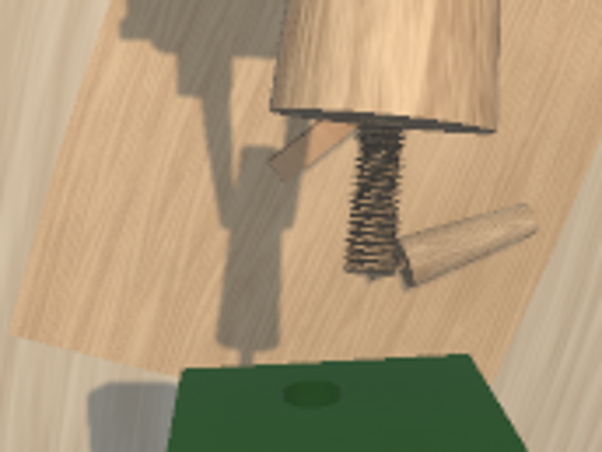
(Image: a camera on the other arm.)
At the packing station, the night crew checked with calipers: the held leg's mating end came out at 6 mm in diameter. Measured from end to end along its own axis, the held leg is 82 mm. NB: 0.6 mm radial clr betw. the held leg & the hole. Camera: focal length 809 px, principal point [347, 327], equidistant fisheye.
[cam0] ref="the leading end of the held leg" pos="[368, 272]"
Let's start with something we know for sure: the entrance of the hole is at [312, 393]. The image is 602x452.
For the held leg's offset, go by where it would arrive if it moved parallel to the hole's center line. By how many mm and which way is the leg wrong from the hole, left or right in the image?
6 mm right
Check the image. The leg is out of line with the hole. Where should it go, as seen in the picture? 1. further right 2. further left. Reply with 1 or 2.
2
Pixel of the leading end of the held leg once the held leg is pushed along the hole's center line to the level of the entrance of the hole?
[369, 389]
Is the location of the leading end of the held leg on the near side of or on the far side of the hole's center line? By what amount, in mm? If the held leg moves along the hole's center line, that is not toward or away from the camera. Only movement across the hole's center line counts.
1 mm to the far side
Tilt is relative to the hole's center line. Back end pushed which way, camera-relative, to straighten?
Toward the camera.
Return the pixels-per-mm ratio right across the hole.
9.0
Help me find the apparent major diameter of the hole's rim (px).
63
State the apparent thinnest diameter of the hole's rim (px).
28
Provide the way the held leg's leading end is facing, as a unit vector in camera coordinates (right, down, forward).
[-0.09, 0.98, 0.20]
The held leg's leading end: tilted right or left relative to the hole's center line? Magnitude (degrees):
6° left
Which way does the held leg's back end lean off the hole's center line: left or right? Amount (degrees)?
6° right
